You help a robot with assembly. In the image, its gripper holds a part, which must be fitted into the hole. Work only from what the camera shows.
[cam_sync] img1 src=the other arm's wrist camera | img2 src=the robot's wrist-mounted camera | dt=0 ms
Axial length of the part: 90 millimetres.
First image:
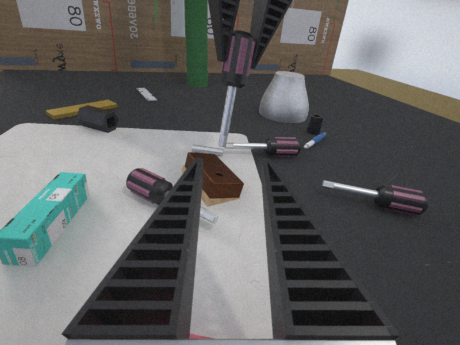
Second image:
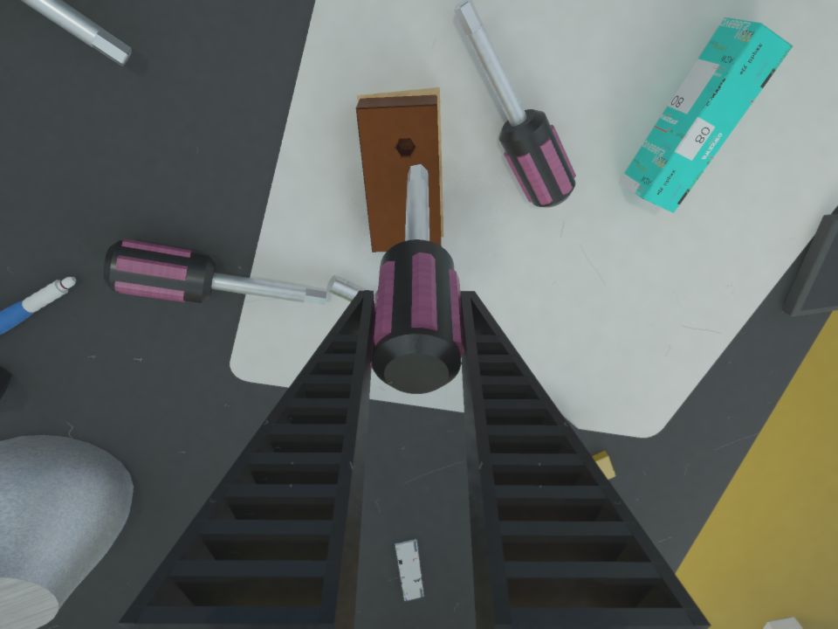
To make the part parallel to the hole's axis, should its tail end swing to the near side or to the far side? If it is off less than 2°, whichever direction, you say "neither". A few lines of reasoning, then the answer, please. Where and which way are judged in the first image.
If it were straight, the part would be seen about 71° from end-on
It's seen about 79° from end-on
Its tail end leans 79 - 71 = 8° to the far side, so its leading end points to the near side
Answer: near side
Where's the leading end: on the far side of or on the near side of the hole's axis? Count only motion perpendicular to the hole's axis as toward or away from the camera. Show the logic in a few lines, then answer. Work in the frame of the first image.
The first image: leading end at [221, 146], hole at [219, 174]
The second image: leading end at [417, 172], hole at [405, 148]
Let g be the gap along the axis, d the offset away from the first image's camera, and s the offset to the right in the first image
s ≈ -4.7 mm
In the first image it looks 23.5 mm out along the axis: 0.91 g + 0.41 d = 23.5
In the second image it looks 7.4 mm out along the axis: 0.31 g + 0.88 d - 0.36 s = 7.4
Solving: g = 27.2 mm, d = -3.1 mm
Answer: near side
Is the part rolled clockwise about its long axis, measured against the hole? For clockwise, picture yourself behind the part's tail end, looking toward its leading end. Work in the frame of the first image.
no
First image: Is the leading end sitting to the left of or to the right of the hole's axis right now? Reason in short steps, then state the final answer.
Leading end at [221, 146], hole at [219, 174]
Gap along the axis ≈ 27.1 mm
Pushed straight in, it lands at [214, 174]
Its miss has a component of 5.2 px left
Scale that way ≈ 1.12 px/mm
Offset = 5.2 / 1.12 = 4.6 mm
Answer: left
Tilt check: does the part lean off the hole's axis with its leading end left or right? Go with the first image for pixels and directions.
right
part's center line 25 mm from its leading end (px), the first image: [227, 117]
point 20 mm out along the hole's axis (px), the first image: [225, 154]
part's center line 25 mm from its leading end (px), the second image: [417, 213]
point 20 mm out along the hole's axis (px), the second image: [402, 165]
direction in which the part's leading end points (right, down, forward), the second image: [0.00, -0.70, 0.71]
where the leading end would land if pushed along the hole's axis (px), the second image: [419, 148]
